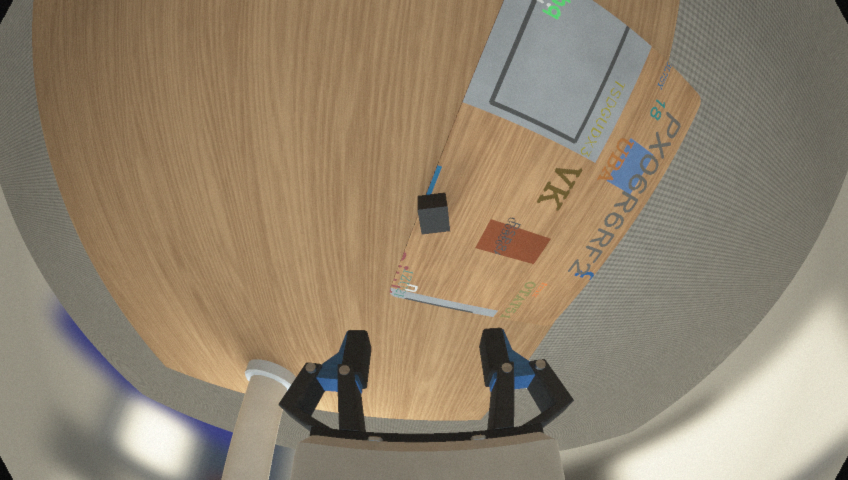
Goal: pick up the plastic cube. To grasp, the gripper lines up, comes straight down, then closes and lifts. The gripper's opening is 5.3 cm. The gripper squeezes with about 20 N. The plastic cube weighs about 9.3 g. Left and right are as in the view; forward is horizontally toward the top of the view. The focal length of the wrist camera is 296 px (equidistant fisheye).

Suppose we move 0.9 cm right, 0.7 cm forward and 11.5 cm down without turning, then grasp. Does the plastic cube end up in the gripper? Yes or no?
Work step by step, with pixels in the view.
Open fingertips: (400, 205) and (470, 204)
Their height above the table: 1.0 cm
Way in: clear.
The fingers overlap it by 1.2 cm from their tips.
Width at the pads: 2.2 cm
Once gripped, the pads press on it head-on.
Weight: about 9.3 g
Center of mass: (433, 213), 0.7 cm horizontally from the middle of where it's gripped
The pads can hold that.
Answer: Yes

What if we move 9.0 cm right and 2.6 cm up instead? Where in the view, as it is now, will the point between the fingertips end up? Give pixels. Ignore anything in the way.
(611, 368)

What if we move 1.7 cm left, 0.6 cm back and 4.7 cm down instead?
(395, 280)
